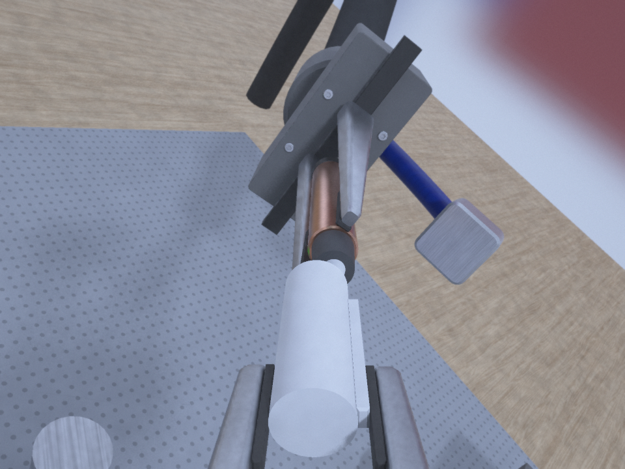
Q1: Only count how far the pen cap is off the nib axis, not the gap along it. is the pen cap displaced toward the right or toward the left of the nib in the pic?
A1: toward the left

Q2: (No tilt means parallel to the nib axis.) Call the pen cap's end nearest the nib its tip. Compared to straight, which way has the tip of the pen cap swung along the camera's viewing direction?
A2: Toward the camera

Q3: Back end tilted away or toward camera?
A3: away

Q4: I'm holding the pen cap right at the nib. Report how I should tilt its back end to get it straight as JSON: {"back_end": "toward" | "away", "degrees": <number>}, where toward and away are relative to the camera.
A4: {"back_end": "toward", "degrees": 2.4}
